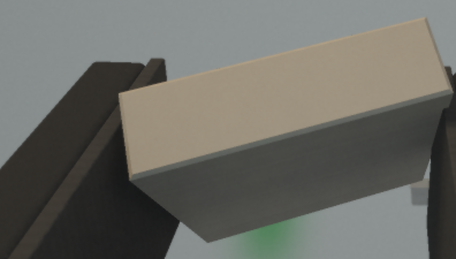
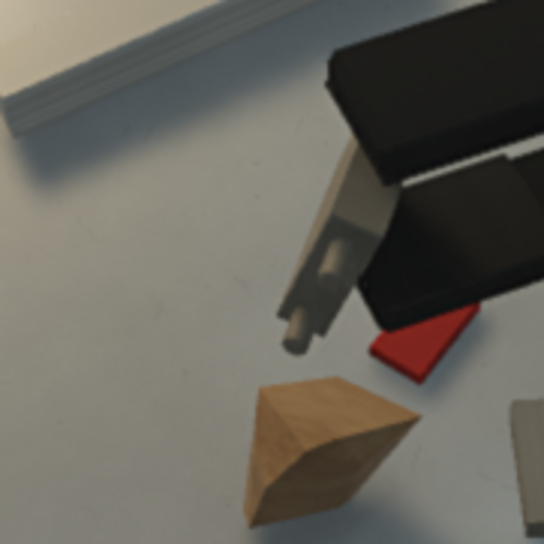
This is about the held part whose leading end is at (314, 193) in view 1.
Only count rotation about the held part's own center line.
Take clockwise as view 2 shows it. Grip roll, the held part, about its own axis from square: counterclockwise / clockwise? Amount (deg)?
Clockwise, 18°
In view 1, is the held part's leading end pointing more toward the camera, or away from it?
Away
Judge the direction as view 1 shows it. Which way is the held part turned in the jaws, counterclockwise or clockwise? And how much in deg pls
Counterclockwise, 18°
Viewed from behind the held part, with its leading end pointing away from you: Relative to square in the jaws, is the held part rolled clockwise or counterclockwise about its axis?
Counterclockwise
